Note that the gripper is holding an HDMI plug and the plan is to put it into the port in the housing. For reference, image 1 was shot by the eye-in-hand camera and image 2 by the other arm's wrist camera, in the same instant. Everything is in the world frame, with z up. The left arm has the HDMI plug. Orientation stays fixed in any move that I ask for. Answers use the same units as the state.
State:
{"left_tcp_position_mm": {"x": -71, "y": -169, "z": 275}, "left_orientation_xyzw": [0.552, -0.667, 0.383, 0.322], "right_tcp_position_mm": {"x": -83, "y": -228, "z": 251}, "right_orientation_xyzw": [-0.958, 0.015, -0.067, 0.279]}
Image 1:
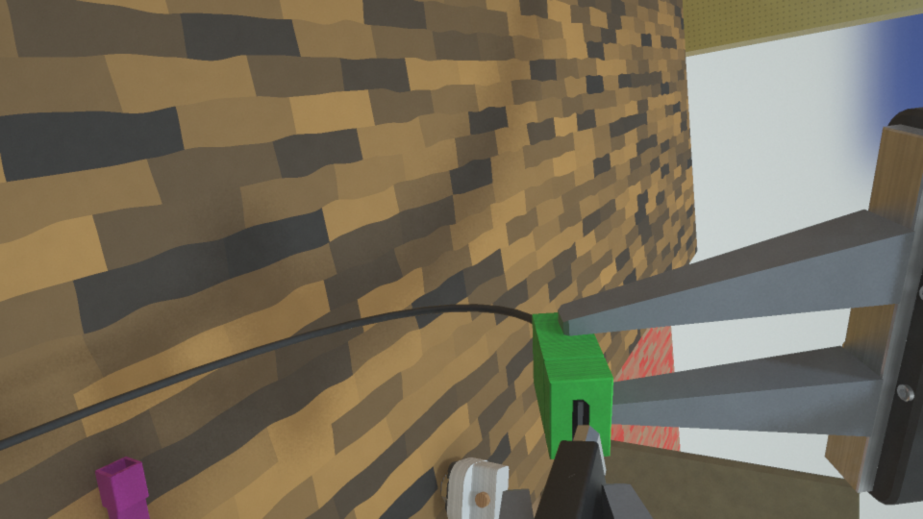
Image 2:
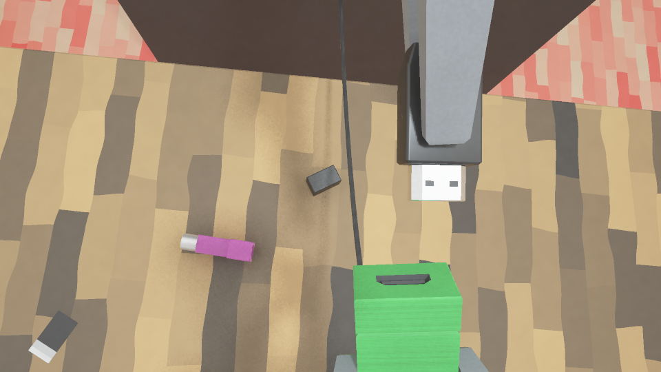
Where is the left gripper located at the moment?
{"x": -71, "y": -169, "z": 275}
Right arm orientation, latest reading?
[-0.958, 0.015, -0.067, 0.279]
